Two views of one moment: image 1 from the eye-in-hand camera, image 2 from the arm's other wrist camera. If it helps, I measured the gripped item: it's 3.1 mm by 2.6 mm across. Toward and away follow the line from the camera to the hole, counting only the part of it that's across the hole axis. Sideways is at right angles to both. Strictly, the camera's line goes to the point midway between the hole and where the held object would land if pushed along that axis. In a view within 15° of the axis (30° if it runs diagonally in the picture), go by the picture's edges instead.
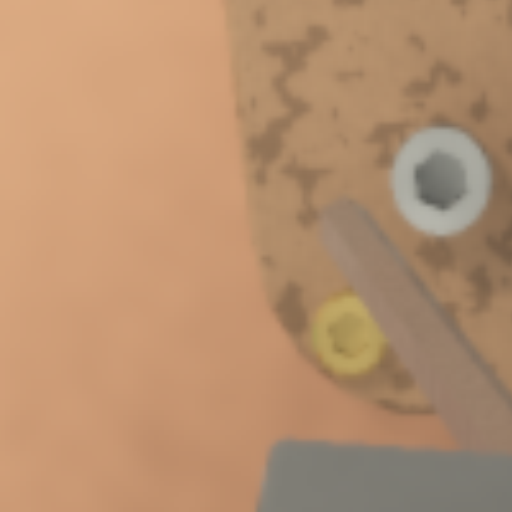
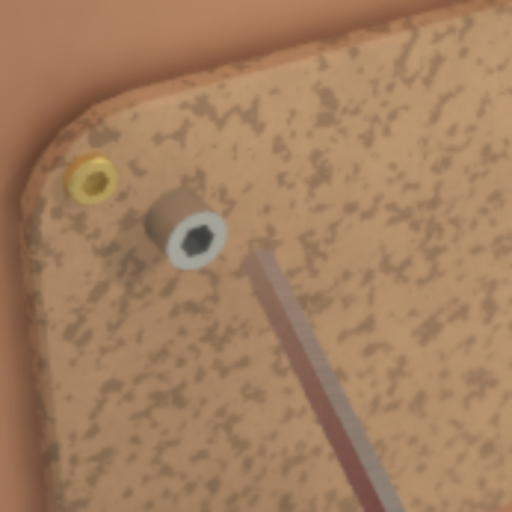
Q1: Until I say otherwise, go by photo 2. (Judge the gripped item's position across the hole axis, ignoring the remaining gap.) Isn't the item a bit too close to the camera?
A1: Yes
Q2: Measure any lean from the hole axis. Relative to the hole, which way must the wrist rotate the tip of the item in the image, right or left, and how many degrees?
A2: Left, 14 degrees
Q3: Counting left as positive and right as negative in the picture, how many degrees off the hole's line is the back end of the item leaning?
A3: 14°
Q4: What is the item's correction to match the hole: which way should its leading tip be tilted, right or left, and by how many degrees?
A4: Left, 14 degrees
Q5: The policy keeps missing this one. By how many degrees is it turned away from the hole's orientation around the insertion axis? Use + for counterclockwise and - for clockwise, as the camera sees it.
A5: -12°
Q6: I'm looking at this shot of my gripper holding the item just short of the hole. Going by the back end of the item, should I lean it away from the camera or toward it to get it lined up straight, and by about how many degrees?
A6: Toward the camera, 6°
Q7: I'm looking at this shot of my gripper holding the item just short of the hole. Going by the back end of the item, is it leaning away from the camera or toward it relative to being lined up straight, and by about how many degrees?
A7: Away from the camera, 6°
